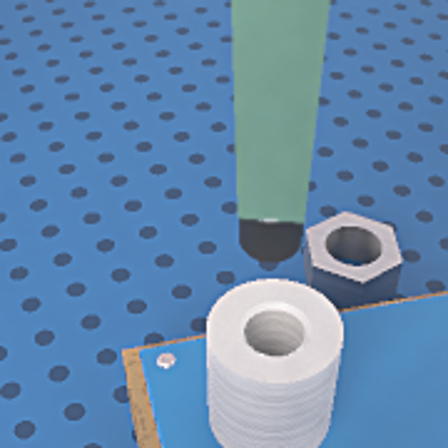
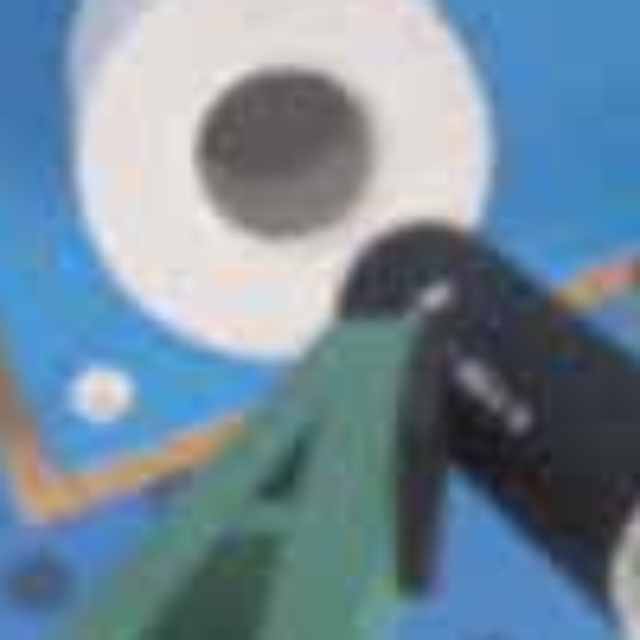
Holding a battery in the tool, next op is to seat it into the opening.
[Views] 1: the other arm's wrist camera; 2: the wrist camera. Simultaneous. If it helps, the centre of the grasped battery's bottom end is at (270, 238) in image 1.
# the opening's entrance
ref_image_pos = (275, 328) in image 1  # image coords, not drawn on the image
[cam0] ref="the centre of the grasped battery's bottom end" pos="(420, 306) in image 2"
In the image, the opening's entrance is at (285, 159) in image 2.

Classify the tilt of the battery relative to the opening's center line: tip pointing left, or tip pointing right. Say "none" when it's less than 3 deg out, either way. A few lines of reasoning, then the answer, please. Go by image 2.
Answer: Tip at (420, 306)
30 mm back along its center line: (614, 474)
If it were straight, that would be at (496, 490)
The difference has a component of 116.5 px right
At about 20.95 px/mm, that's 116.5 / 20.95 = 5.6 mm
Its rear end leans asin(5.6 / 30) = 11° that way, so its tip points left
So: left
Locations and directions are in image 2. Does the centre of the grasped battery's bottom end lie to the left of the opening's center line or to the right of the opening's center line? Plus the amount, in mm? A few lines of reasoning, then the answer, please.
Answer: Tip at (420, 306), opening at (285, 159)
Gap along the axis ≈ 28.5 mm
Pushed straight in, it lands at (366, 178)
Its miss has a component of 69.1 px right
Scale that way ≈ 15.53 px/mm
Offset = 69.1 / 15.53 = 4.4 mm
So: 4.4 mm right
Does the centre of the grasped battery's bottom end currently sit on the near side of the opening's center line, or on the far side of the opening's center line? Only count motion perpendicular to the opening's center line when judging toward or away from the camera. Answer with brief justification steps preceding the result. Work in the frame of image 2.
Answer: Image 2: tip at (420, 306), opening at (285, 159)
Image 1: tip at (270, 238), opening at (275, 328)
Let g be the gap along the axis, d the offset away from image 2's camera, and s the offset to the right in image 2
s ≈ 4.4 mm
In image 2 it looks 10.3 mm out along the axis: 0.26 g + 0.96 d - 0.04 s = 10.3
In image 1 it looks 14.8 mm out along the axis: 0.66 g - 0.22 d - 0.72 s = 14.8
Solving: g = 28.3 mm, d = 3.2 mm
So: far side
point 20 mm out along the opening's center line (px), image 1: (279, 253)
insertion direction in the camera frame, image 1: [-0.03, 0.59, 0.81]
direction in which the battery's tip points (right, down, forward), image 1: [-0.02, 0.42, 0.91]
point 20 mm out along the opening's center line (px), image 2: (313, 243)
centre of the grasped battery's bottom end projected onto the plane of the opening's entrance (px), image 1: (264, 348)
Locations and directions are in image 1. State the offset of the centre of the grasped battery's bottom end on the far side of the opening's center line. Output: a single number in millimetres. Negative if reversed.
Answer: -5.2
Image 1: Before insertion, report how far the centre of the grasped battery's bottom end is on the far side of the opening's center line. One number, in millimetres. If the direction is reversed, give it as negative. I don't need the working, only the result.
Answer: -5.2
